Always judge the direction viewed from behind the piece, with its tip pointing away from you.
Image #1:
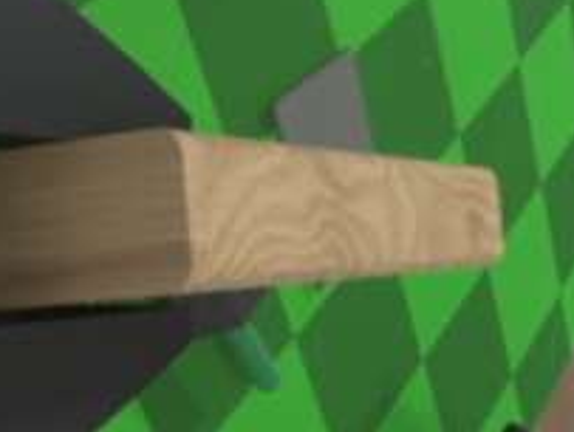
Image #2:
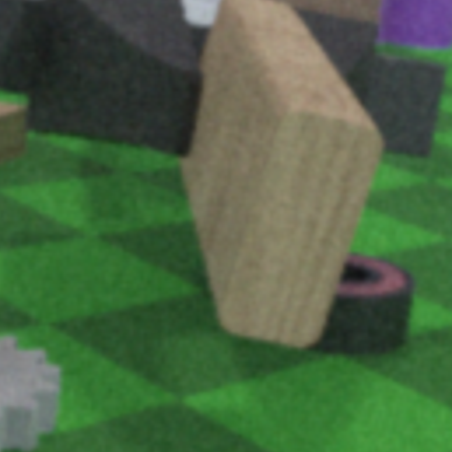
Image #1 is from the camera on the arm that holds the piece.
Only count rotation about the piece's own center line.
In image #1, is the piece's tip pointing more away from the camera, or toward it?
Away
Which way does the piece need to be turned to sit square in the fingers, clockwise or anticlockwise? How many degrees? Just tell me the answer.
Clockwise, 6 degrees
